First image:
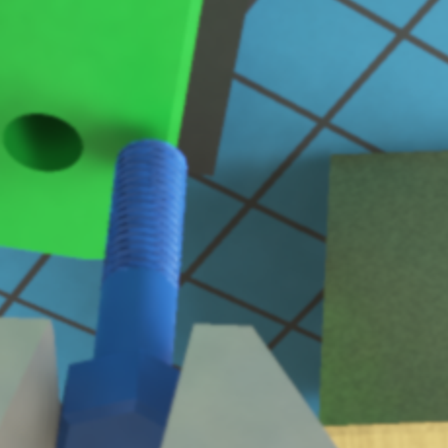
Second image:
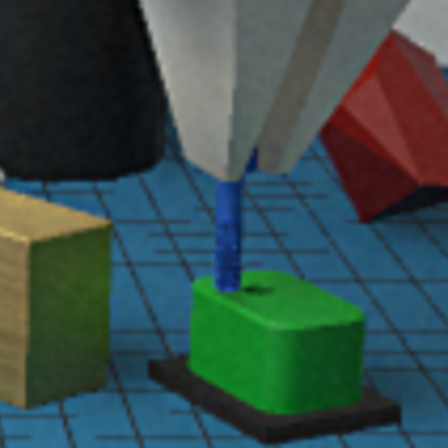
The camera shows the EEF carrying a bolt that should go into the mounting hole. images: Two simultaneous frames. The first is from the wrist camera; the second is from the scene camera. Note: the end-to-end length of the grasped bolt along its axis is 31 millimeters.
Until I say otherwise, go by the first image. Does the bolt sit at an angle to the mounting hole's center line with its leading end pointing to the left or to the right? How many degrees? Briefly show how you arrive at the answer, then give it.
Leading end at [151, 163]
30 mm back along its center line: [125, 438]
If it were straight, that would be at [107, 445]
The difference has a component of 15.8 px to the right
At about 14.2 px/mm, that's 15.8 / 14.2 = 1.1 mm
Its tail end leans asin(1.1 / 30) = 2° that way, so its leading end points to the left
=> left, 2°

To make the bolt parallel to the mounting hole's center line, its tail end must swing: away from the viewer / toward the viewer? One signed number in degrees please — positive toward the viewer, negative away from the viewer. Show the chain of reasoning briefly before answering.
Leading end at [151, 163]
30 mm back along its center line: [125, 438]
If it were straight, that would be at [107, 445]
The difference has a component of 9.1 px toward the viewer
At about 8.61 px/mm, that's 9.1 / 8.61 = 1.1 mm
Its tail end leans asin(1.1 / 30) = 2° that way, so its leading end points away from the viewer
=> -2

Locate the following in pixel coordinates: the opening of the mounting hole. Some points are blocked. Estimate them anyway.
[43, 143]

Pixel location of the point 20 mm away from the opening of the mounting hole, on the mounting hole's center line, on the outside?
[3, 317]

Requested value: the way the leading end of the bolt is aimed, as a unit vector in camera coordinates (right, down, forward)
[-0.08, -0.70, 0.71]

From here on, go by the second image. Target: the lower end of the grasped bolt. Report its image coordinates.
[227, 287]

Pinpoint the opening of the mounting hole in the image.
[258, 290]

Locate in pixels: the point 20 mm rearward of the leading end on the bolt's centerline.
[230, 197]

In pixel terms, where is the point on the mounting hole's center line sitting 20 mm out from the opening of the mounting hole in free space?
[263, 200]

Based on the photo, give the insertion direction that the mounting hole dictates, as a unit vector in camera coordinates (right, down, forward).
[-0.06, 0.93, 0.36]

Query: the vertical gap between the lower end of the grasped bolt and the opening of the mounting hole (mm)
2.1 mm

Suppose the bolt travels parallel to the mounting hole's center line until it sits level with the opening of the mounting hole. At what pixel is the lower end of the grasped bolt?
[226, 297]

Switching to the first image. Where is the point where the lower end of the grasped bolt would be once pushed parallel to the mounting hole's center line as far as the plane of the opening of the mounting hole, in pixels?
[153, 147]

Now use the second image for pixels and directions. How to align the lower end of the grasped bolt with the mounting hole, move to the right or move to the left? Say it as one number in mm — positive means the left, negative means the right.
-6.8

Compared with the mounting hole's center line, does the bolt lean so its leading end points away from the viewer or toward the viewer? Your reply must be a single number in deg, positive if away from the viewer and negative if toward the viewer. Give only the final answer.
3

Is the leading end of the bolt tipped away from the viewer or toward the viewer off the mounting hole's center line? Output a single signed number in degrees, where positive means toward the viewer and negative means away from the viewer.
-3
